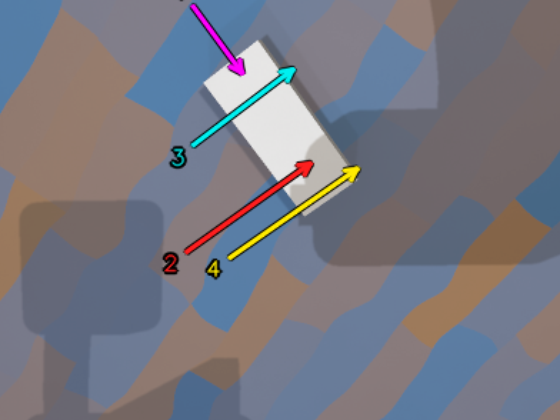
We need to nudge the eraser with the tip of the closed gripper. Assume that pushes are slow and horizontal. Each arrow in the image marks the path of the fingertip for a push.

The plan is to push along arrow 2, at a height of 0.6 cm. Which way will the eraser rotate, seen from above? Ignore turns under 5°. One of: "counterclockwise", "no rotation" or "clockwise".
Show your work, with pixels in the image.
The push goes from [186, 251] to [310, 163].
In the image, it goes mostly right.
The center of mass is at [283, 129].
The push's line passes below the center of mass.
Pushing right, below the center of mass, turns it counterclockwise.
Answer: counterclockwise
